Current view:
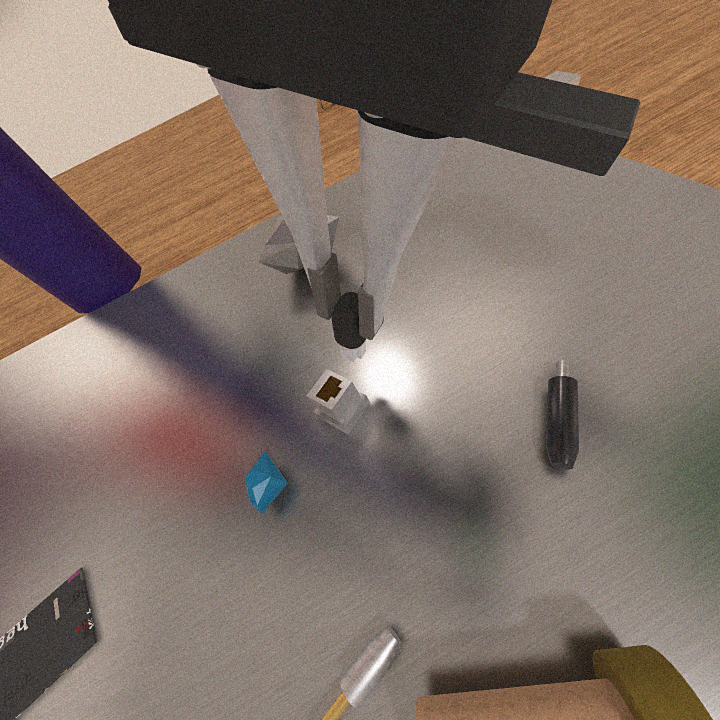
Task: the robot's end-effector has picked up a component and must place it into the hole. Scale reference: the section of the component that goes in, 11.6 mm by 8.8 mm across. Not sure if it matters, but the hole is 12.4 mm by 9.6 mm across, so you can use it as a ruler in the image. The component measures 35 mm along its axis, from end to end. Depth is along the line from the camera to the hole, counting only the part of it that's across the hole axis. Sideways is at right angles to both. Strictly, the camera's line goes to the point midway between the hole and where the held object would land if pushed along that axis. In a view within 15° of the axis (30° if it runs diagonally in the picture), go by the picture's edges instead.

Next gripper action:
Tilt the component's top 10° left and 12° to the far side, pivoting on its bottom. Twist it 4° clockwise, as seen from its top. Move the component 19.3 mm left and 9.4 mm to the near side. Then guide it straight in.
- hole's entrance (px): (328, 388)
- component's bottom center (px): (353, 350)
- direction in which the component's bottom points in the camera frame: [0.00, 0.47, 0.88]
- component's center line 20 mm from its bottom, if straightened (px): (340, 324)
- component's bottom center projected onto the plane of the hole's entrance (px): (355, 354)
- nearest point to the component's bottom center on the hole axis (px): (326, 385)
